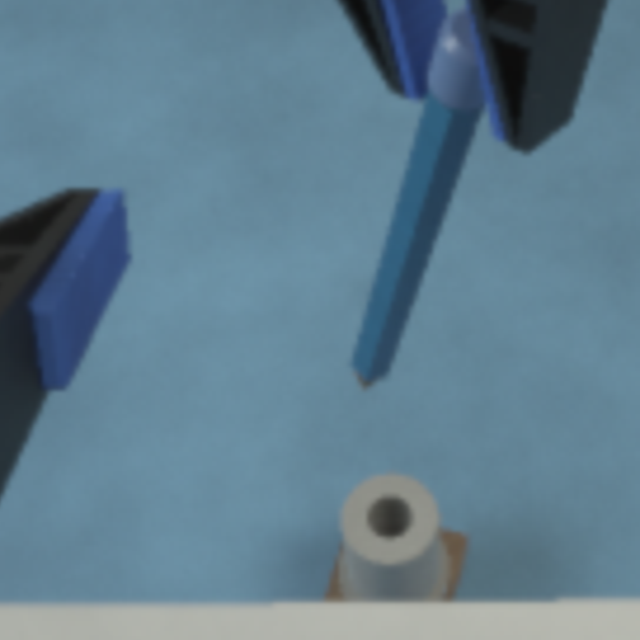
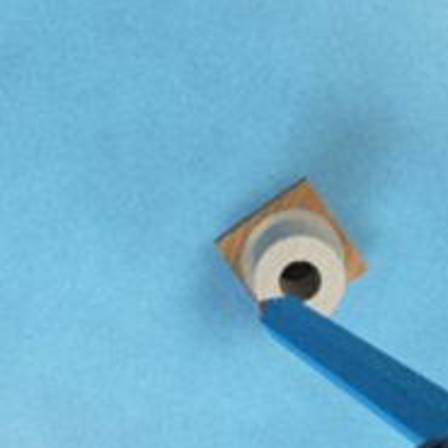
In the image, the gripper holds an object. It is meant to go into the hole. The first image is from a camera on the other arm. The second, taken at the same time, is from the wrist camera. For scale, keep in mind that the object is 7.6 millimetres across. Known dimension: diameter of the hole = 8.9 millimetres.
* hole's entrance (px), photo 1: (389, 517)
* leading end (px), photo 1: (363, 388)
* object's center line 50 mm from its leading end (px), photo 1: (403, 263)
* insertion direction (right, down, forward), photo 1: [0.03, 0.61, 0.79]
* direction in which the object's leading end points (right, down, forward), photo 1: [-0.13, 0.46, 0.88]
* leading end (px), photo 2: (259, 302)
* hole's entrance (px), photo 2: (300, 281)
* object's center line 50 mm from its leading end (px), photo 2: (363, 372)
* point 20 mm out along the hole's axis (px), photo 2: (307, 302)
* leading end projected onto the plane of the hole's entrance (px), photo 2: (253, 267)
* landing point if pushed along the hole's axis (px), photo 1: (371, 474)

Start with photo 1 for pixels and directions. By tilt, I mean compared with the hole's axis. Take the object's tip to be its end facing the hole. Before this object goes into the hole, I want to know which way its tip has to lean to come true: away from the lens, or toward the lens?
Toward the lens

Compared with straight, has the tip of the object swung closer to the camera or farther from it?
farther

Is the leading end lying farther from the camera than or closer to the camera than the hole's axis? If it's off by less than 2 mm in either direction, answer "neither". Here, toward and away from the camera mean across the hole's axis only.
farther

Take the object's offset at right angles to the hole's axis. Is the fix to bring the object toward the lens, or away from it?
Toward the lens, 9.5 mm.

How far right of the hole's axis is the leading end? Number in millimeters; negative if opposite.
-2.8

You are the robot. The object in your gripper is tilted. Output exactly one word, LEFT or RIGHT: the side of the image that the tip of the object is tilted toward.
LEFT

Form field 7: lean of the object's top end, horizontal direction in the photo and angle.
Right, 9°

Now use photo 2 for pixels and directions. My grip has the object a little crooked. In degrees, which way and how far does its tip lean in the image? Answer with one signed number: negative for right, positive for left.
14°

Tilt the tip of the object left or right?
Right

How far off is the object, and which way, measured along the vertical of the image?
3.6 mm toward the top

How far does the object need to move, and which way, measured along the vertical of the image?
3.6 mm toward the bottom
